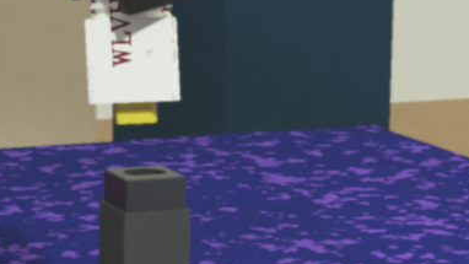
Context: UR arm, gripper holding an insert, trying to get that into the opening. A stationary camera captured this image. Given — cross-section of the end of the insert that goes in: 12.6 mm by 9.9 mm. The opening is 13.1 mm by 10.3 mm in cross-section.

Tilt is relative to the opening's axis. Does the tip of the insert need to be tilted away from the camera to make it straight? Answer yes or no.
yes
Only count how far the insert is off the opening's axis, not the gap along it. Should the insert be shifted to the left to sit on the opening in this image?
No
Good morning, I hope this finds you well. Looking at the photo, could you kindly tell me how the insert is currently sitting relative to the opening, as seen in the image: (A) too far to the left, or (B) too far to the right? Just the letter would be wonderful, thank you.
A
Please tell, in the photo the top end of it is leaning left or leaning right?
left
